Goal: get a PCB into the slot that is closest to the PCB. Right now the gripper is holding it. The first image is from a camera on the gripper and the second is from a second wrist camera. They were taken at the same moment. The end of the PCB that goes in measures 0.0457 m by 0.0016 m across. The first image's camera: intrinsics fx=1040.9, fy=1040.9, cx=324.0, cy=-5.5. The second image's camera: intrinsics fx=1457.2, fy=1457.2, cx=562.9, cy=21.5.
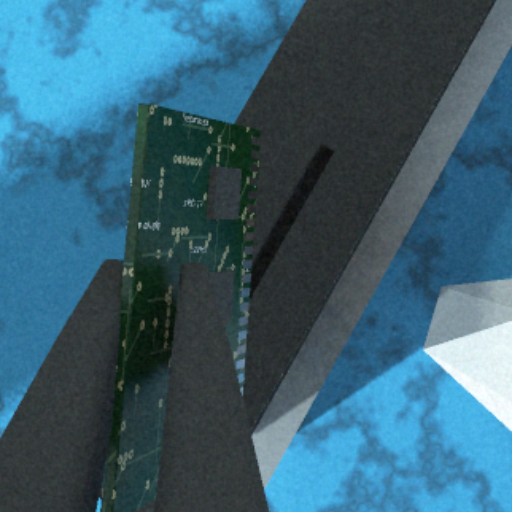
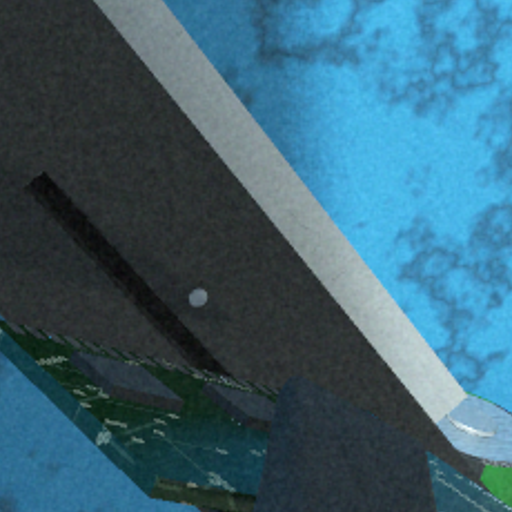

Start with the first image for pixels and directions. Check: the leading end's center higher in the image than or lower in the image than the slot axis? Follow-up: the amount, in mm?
0 mm

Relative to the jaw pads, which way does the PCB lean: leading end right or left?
Right

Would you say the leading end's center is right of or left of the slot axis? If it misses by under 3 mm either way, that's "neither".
neither

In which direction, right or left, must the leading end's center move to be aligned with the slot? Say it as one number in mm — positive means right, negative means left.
0

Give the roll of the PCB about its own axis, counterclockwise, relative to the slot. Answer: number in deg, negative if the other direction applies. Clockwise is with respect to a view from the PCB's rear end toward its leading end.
27.1

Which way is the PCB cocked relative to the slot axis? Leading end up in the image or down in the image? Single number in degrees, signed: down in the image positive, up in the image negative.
2.8

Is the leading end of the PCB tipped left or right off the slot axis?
Right
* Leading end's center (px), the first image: (245, 284)
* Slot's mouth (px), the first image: (254, 276)
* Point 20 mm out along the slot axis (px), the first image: (233, 291)
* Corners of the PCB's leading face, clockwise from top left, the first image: (251, 132), (261, 133), (239, 446), (229, 445)
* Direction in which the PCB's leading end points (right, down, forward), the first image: [0.28, 0.20, 0.94]
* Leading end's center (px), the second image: (192, 374)
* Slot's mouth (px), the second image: (165, 322)
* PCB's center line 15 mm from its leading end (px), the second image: (259, 426)
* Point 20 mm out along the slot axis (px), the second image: (223, 419)
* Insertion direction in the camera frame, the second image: [-0.51, -0.31, 0.80]
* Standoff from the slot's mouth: 11 mm
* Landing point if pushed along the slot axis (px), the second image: (162, 324)
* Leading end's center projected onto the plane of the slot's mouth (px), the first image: (256, 277)

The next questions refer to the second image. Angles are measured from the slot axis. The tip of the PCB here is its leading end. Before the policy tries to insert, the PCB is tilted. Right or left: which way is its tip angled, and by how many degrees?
Left, 10.7 degrees
